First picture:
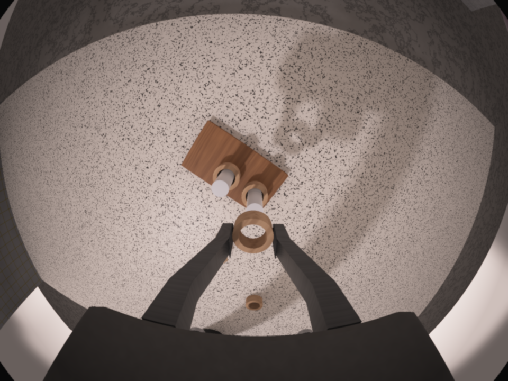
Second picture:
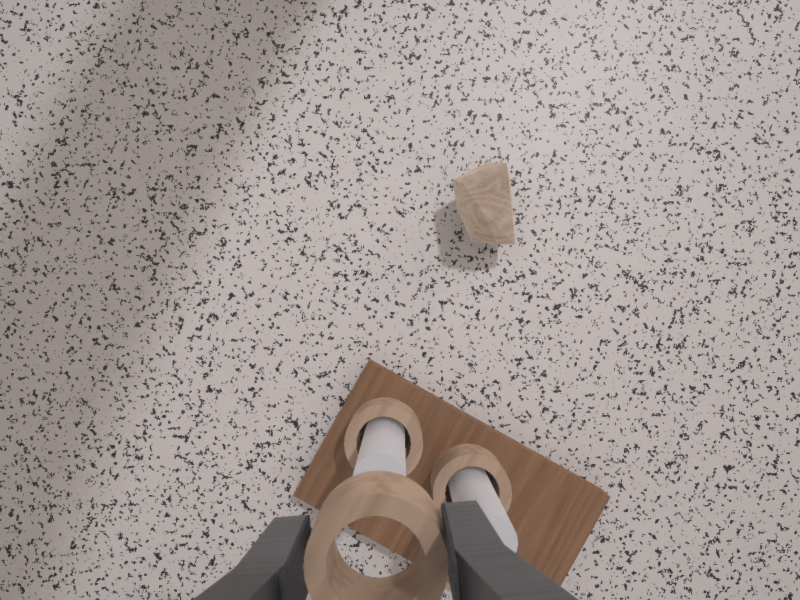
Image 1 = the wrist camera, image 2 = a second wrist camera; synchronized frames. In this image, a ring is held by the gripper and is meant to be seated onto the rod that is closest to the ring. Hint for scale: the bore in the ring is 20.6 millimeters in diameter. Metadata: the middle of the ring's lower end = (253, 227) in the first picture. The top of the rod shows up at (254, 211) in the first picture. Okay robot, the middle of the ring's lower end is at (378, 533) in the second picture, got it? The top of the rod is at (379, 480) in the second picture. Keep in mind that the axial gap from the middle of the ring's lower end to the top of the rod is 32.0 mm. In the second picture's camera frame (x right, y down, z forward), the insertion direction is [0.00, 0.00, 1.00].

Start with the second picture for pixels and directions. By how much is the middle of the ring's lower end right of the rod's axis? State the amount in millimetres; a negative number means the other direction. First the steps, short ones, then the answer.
Leading end at (378, 533), rod at (379, 480)
Gap along the axis ≈ 32.0 mm
Pushed straight on, it lands at (383, 482)
Its miss has a component of 4.7 px right
Scale that way ≈ 3.34 px/mm
Offset = 4.7 / 3.34 = 1.4 mm
Answer: 1.4
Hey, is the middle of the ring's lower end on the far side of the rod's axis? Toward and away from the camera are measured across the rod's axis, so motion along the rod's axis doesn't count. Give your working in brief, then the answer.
The second picture: leading end at (378, 533), rod at (379, 480)
The first picture: leading end at (253, 227), rod at (254, 211)
Let g be the gap along the axis, d the offset away from the second picture's camera, and s the offset to the right in the second picture
s ≈ 1.4 mm
In the second picture it looks 11.6 mm out along the axis: 0.34 g + 0.94 d - 0.01 s = 11.6
In the first picture it looks 12.6 mm out along the axis: 0.42 g - 0.89 d - 0.19 s = 12.6
Solving: g = 32.2 mm, d = 0.7 mm
Answer: Yes
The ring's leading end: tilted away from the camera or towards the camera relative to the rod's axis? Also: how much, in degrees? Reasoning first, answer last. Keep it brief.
If it were straight, the ring would be seen about 25° from end-on
It's seen about 25° from end-on
Its back end leans 25 - 25 = 0°
Answer: 0 degrees
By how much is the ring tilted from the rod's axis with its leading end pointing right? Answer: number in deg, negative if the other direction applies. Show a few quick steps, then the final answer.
Leading end at (378, 533)
10 mm back along its center line: (376, 555)
If it were straight, that would be at (376, 555)
The difference has a component of 0.0 px right
At about 4.69 px/mm, that's 0.0 / 4.69 = 0.0 mm
Its back end leans asin(0.0 / 10) = 0° that way
Answer: 0
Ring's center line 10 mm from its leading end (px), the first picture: (252, 234)
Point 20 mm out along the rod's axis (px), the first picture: (254, 221)
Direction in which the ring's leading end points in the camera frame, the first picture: [0.00, -0.32, 0.95]
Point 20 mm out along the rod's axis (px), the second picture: (375, 508)
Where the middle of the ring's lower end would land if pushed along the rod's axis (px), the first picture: (253, 210)
